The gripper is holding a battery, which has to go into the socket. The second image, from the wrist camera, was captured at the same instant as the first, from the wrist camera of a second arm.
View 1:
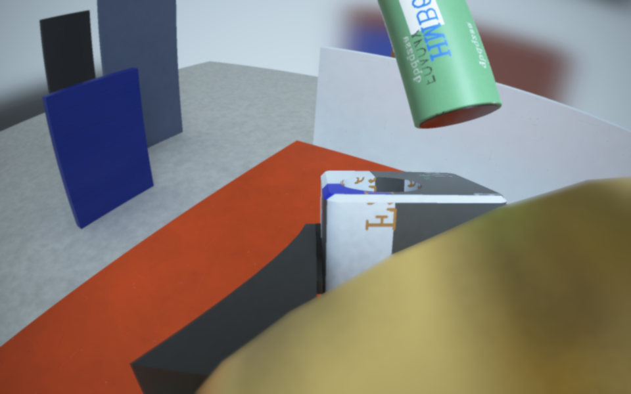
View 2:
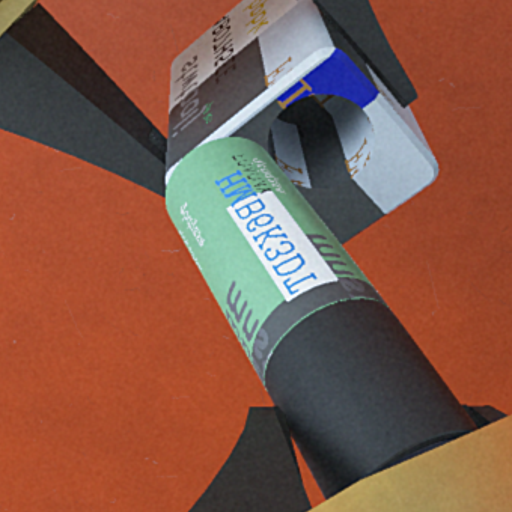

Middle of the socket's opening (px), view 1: [380, 183]
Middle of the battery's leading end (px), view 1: [458, 117]
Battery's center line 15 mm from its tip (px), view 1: [440, 56]
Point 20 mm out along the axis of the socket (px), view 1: [383, 107]
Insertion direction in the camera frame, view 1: [-0.01, 0.98, 0.22]
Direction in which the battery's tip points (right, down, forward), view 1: [0.21, 0.98, -0.03]
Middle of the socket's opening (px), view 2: [321, 142]
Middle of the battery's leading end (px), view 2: [220, 187]
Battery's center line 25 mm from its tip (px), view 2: [276, 269]
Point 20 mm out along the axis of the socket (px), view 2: [336, 195]
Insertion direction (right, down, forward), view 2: [0.01, -0.69, 0.72]
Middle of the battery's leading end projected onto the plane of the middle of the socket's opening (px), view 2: [217, 140]
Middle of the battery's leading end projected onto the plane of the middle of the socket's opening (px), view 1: [454, 195]
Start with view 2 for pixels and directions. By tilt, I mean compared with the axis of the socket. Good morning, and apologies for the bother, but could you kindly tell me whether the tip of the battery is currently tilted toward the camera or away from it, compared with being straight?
Toward
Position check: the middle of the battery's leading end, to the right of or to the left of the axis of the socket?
Left
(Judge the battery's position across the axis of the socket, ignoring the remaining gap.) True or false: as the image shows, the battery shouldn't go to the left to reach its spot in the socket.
True
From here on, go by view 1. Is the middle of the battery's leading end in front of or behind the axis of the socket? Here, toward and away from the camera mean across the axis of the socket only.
In front
